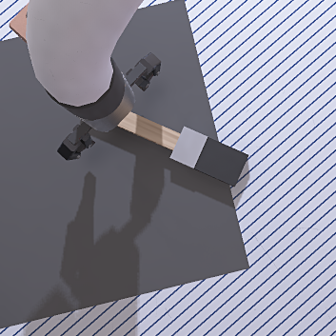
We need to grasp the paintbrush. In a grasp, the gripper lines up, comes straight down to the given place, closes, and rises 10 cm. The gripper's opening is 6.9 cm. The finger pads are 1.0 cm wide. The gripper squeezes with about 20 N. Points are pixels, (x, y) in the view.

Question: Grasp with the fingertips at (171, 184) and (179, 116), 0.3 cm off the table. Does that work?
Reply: Yes
